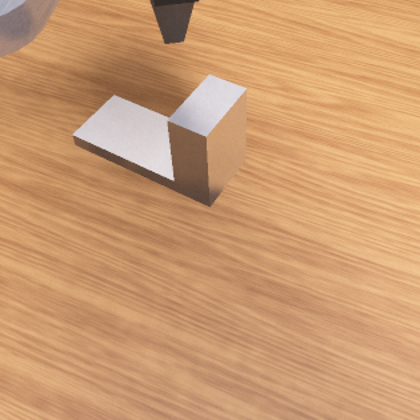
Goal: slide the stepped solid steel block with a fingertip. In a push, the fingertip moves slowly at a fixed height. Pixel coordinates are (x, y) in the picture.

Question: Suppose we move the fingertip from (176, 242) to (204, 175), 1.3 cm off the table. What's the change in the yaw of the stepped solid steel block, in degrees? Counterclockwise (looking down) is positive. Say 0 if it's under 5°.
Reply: 33
